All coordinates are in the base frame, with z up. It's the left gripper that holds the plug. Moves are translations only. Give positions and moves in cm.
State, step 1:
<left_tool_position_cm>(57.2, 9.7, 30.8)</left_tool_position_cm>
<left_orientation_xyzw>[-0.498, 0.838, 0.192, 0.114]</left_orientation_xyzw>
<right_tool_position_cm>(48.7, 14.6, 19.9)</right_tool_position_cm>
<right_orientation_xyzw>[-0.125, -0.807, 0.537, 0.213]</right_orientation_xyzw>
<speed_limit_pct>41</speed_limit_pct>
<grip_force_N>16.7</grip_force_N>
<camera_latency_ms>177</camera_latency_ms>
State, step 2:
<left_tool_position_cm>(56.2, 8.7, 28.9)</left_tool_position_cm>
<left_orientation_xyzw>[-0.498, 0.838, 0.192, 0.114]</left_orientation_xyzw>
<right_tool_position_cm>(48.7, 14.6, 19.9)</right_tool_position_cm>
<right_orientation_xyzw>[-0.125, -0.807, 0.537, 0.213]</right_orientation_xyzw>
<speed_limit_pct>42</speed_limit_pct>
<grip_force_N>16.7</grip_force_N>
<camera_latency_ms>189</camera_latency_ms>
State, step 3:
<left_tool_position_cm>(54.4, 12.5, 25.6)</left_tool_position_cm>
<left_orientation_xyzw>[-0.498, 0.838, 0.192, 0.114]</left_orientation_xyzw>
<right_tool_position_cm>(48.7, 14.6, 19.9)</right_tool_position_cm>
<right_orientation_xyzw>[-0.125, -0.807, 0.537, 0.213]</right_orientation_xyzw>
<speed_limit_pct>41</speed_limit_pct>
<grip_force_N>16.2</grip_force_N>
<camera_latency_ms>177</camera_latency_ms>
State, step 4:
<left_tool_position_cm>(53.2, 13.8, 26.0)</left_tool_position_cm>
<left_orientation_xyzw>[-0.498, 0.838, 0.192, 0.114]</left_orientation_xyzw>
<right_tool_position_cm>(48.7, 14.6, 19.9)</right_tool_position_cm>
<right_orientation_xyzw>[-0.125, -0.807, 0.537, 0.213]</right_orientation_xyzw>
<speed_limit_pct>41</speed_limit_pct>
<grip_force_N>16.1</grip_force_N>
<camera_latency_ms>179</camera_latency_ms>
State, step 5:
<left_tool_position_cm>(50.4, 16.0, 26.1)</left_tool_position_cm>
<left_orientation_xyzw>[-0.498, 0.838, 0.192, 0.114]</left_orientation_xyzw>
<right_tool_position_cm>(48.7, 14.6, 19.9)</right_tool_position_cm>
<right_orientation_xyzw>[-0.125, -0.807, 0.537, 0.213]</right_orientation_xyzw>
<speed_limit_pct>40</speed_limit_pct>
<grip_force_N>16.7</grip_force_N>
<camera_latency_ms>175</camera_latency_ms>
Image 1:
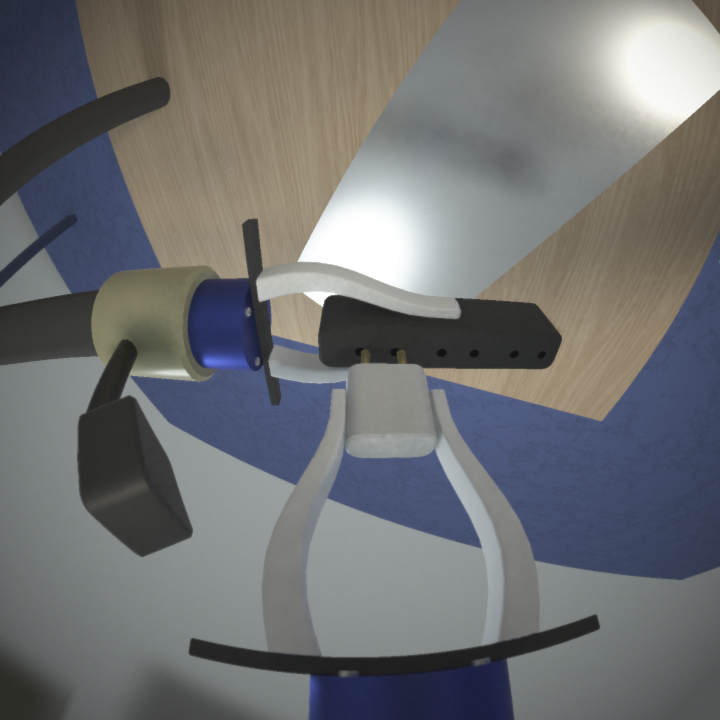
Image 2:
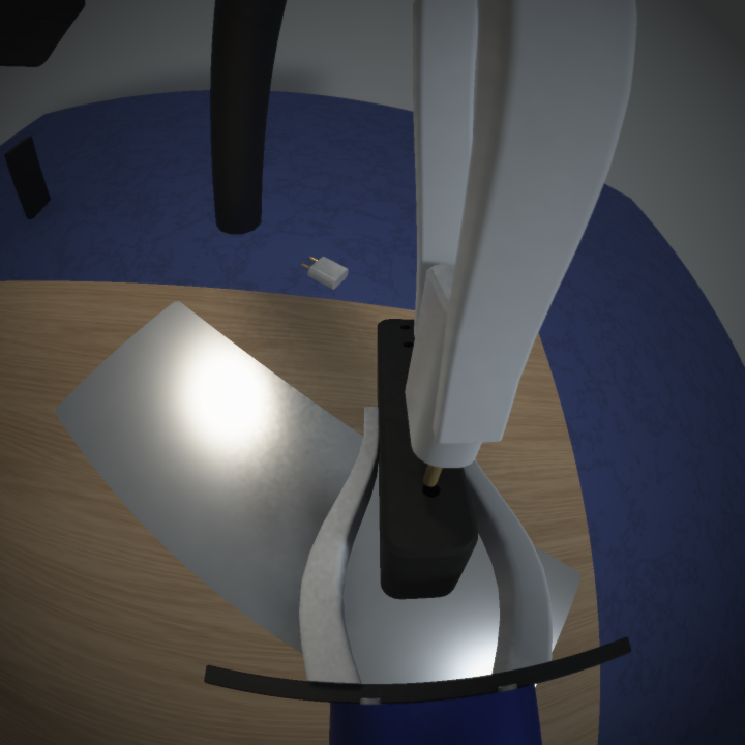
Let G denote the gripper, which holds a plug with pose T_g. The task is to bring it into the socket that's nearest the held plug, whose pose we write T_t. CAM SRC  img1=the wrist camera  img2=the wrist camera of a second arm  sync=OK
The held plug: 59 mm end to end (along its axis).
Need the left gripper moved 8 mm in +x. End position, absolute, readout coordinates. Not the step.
(51.2, 16.0, 26.1)
